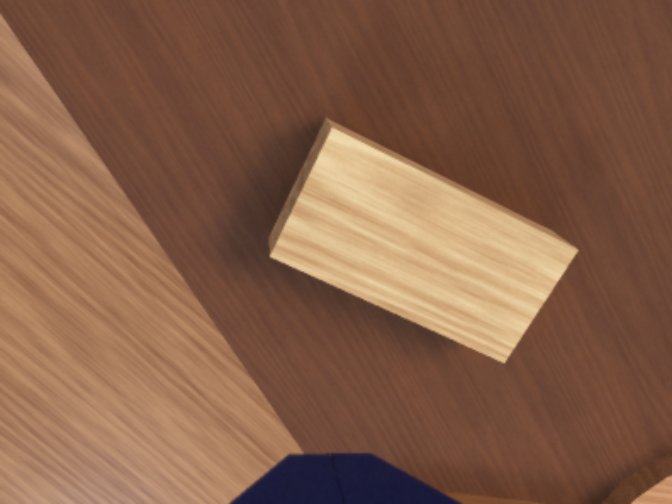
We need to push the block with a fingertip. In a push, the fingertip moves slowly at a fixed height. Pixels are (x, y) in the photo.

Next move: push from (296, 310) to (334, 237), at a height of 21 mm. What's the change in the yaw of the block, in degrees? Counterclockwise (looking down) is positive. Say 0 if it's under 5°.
-20
